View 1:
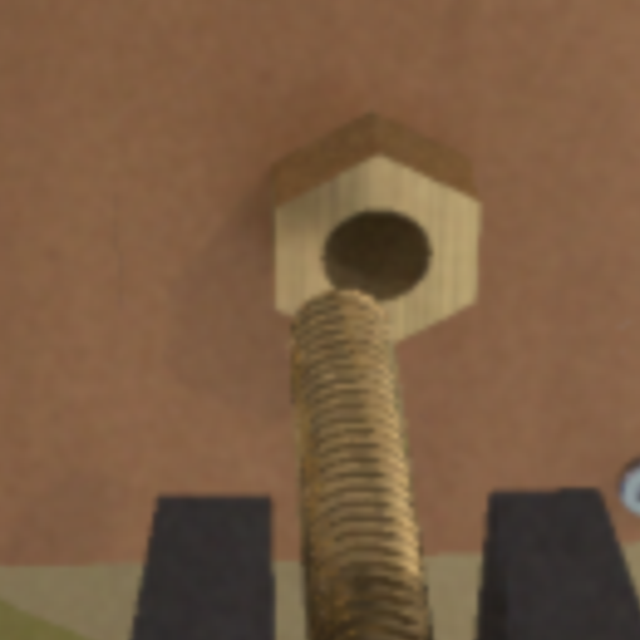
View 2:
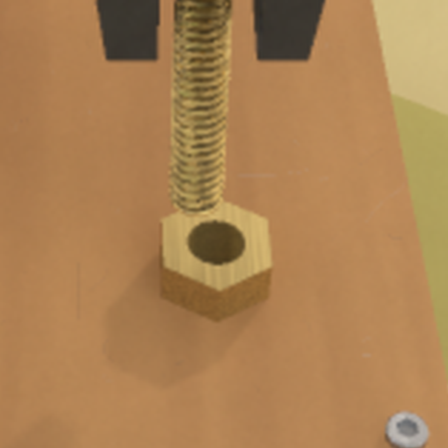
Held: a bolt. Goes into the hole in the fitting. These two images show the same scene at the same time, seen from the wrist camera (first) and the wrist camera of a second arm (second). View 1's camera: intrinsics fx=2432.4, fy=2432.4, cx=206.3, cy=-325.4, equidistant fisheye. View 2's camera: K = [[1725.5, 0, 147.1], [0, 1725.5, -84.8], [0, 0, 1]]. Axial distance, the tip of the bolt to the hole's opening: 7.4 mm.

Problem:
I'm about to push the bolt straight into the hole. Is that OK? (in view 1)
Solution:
Not yet. Tilt the bolt's back end 3 deg away from the viewer, pivoting on its tip. Move the bolt 3 mm to the right. Then guide it straight in.
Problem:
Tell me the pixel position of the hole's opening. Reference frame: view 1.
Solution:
[376, 256]
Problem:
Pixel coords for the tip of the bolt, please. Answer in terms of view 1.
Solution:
[340, 331]
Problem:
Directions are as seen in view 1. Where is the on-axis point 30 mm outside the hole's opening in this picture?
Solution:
[424, 575]
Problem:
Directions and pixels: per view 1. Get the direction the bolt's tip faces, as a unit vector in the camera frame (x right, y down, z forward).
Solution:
[0.00, -0.26, 0.97]
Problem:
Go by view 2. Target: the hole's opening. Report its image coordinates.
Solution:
[216, 242]
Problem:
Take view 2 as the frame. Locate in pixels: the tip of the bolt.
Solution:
[196, 199]
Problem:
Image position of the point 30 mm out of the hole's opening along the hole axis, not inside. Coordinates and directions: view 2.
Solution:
[232, 42]
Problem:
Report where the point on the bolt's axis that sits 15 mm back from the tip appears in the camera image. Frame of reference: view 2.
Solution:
[199, 94]
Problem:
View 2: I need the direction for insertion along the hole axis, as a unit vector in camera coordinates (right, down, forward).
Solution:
[-0.03, 0.79, 0.61]
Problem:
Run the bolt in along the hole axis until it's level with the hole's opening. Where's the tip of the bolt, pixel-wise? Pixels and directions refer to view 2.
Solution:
[192, 244]
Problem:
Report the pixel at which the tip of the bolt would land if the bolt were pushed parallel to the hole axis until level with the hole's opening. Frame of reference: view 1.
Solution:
[332, 263]
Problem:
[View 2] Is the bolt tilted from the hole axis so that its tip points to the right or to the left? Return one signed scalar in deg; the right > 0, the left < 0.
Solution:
+1
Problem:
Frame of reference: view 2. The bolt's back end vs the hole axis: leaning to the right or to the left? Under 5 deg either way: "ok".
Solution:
ok
